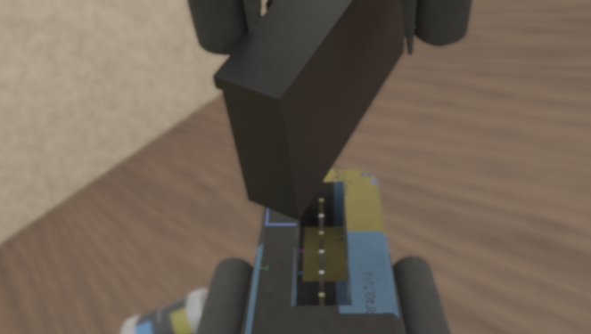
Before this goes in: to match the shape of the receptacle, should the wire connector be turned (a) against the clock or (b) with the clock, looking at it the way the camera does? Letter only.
a
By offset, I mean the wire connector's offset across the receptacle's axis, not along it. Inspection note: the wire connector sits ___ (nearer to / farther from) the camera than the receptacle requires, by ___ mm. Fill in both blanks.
Farther from, 3.6 mm
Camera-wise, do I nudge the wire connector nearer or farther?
nearer
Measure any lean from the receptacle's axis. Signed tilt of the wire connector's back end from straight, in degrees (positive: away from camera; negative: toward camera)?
-25°
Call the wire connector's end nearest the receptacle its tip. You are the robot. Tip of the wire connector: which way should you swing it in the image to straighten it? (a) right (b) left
b
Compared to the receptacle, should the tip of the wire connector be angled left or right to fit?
Left.
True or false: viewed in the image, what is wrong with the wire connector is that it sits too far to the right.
True
